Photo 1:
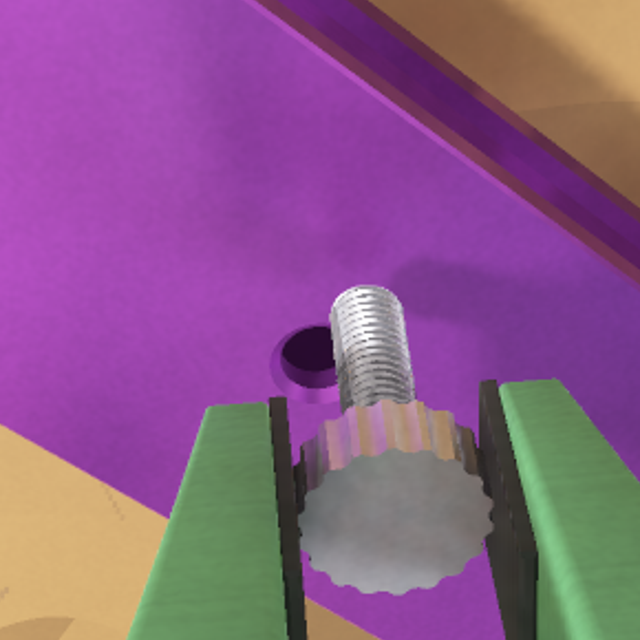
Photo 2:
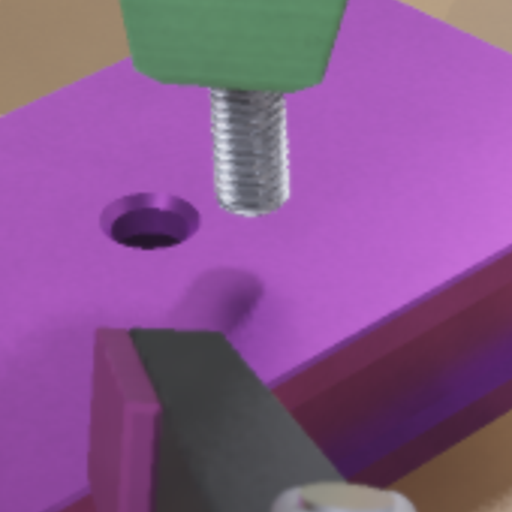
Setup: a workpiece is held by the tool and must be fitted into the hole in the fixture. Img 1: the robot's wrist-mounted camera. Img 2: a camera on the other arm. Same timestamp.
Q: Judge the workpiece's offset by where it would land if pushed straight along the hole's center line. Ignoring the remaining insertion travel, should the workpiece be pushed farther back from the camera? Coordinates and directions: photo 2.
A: Yes.
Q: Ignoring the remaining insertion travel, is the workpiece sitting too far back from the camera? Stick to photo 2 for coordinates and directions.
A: No.
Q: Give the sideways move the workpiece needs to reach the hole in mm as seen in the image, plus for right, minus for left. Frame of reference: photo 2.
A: -8 mm
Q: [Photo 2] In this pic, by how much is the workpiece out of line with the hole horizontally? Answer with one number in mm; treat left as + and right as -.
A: -8 mm
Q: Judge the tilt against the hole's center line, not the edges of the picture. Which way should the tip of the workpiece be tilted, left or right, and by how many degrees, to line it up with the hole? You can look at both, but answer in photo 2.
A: Left, 2 degrees
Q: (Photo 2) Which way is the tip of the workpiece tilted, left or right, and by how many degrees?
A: Right, 2 degrees
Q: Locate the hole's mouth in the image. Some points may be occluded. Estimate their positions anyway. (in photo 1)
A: (319, 364)
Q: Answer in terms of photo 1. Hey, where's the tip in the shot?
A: (365, 311)
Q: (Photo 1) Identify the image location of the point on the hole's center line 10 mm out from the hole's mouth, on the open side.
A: (327, 435)
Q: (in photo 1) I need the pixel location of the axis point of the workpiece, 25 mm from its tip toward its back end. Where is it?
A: (395, 520)
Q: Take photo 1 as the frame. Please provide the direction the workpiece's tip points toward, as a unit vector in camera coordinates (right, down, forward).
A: [-0.10, -0.66, 0.74]
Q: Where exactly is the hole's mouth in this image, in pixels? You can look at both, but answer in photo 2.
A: (149, 220)
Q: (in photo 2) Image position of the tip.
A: (251, 198)
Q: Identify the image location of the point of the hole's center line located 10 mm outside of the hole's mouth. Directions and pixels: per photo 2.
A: (148, 119)
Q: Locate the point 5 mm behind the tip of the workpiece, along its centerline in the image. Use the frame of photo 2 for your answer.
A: (249, 146)
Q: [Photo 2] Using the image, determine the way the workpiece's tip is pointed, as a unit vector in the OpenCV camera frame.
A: [0.11, 0.85, 0.51]
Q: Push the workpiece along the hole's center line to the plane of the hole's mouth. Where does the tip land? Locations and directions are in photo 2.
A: (251, 251)
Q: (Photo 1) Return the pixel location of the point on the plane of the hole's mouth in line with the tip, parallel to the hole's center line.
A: (360, 276)
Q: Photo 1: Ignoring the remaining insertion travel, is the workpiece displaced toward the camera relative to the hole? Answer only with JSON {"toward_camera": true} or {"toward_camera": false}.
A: {"toward_camera": true}
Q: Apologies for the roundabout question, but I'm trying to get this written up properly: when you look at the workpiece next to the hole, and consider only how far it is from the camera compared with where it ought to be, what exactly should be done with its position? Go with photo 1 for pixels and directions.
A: Move it farther from the camera
